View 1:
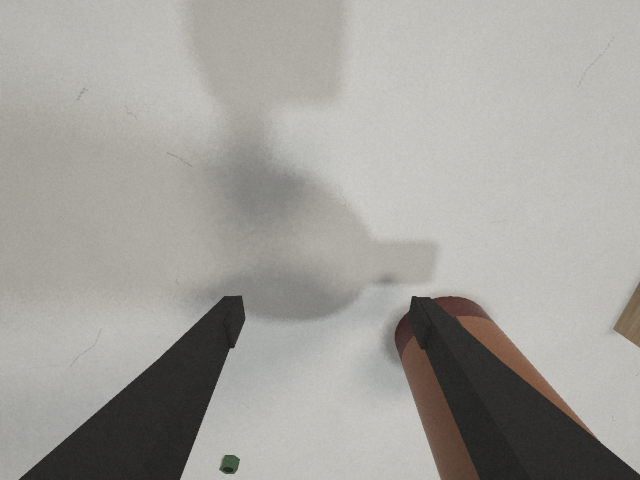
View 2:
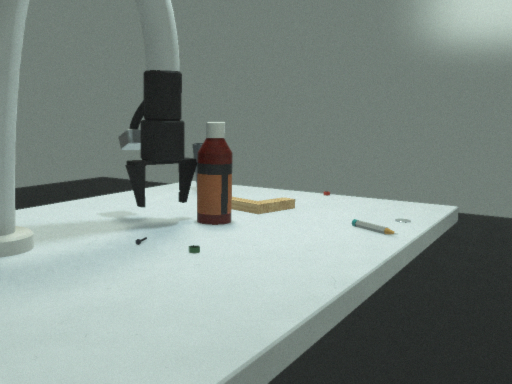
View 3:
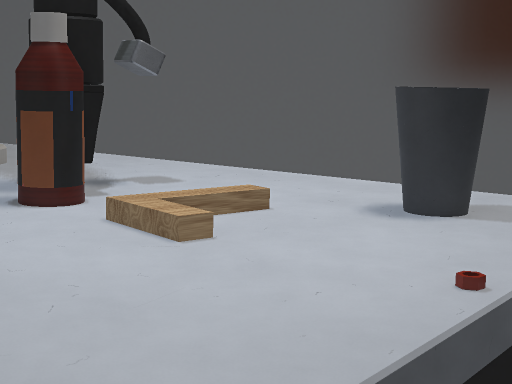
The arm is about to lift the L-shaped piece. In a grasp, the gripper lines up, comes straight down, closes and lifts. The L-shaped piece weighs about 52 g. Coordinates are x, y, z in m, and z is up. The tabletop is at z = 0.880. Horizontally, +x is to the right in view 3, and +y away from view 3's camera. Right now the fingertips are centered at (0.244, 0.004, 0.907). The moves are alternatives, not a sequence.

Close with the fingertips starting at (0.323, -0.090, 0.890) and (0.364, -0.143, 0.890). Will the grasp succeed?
Yes.

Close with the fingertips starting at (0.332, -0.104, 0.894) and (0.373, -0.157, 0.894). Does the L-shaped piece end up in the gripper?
Yes.

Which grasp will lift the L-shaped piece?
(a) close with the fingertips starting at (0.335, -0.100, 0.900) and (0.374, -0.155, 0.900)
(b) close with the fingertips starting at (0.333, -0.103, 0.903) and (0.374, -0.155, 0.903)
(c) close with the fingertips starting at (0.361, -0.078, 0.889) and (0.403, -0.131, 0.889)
(c)
